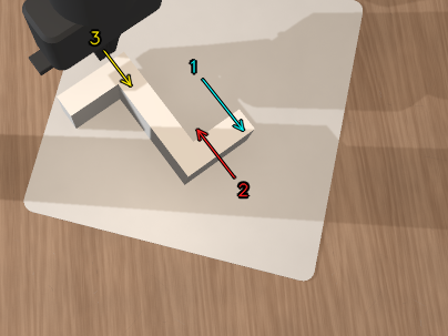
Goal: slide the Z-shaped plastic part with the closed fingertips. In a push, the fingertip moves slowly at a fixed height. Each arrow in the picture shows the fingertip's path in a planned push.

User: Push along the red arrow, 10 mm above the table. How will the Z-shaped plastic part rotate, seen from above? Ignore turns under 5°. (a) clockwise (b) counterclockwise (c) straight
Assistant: b
